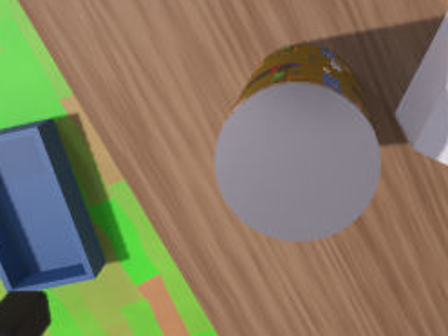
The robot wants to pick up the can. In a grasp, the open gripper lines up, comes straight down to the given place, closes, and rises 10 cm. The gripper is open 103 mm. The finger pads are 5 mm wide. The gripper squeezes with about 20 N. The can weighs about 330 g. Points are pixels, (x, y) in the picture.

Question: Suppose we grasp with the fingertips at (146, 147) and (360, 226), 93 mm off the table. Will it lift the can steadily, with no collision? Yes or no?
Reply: No
